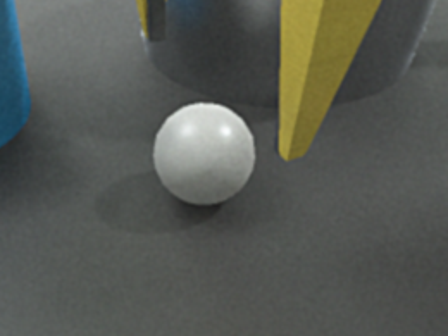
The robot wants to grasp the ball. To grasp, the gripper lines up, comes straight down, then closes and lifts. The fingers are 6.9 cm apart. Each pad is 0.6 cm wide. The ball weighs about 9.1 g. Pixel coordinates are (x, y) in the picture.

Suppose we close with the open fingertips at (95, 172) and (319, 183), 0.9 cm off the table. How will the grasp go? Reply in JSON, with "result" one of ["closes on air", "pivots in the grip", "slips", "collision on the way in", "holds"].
{"result": "holds"}
